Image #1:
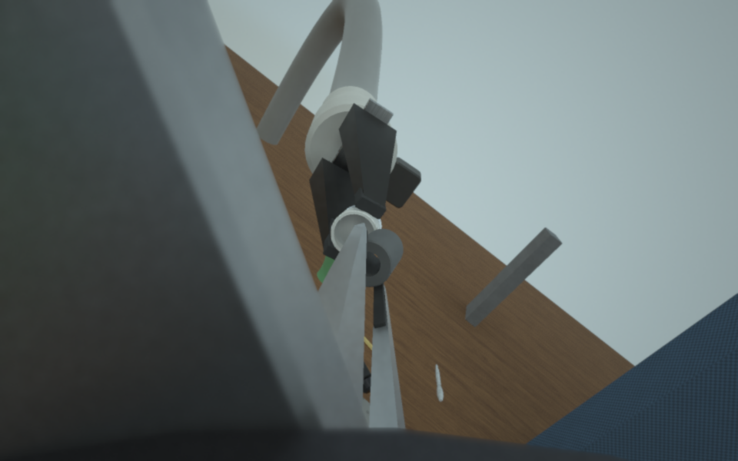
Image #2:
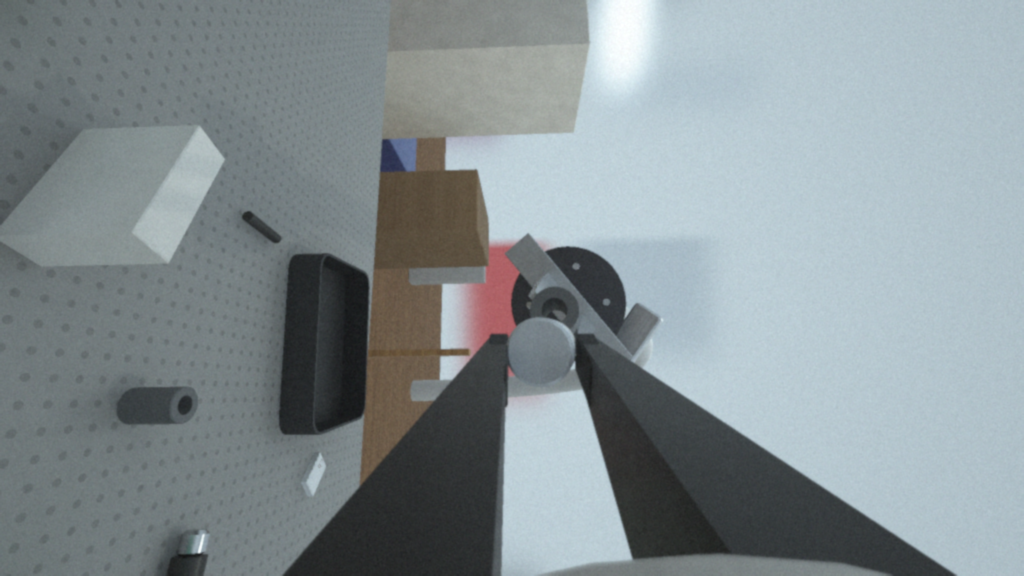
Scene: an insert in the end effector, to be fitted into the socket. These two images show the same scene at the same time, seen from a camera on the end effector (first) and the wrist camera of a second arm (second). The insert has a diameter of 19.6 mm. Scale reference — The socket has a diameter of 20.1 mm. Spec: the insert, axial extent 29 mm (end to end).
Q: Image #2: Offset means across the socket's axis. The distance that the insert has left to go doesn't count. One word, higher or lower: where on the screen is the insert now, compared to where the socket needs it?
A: higher

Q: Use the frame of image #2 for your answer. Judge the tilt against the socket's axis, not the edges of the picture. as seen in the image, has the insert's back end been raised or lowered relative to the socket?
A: it's been lowered.

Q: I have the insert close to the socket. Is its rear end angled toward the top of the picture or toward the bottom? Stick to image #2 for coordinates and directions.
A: Bottom

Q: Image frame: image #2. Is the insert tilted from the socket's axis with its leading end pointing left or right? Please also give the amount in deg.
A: Right, 3°

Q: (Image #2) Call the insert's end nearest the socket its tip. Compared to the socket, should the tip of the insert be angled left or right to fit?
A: Left.

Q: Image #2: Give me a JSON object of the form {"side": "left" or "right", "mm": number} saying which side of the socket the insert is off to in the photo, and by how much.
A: {"side": "right", "mm": 3}

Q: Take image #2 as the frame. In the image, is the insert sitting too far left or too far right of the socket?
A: Right
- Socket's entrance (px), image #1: (354, 234)
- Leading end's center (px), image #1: (382, 248)
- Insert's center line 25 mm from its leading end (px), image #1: (370, 261)
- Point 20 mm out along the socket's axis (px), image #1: (347, 244)
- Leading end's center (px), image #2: (554, 310)
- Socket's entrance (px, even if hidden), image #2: (546, 348)
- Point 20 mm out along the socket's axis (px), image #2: (551, 346)
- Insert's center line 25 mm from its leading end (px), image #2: (556, 320)
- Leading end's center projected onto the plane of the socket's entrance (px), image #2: (553, 310)
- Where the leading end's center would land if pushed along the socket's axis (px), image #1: (383, 247)

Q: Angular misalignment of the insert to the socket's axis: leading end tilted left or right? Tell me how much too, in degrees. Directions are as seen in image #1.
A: Right, 8°

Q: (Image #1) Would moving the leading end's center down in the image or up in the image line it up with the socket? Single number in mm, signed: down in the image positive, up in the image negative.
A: -6

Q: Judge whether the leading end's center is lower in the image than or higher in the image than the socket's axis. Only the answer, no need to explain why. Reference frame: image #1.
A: Lower
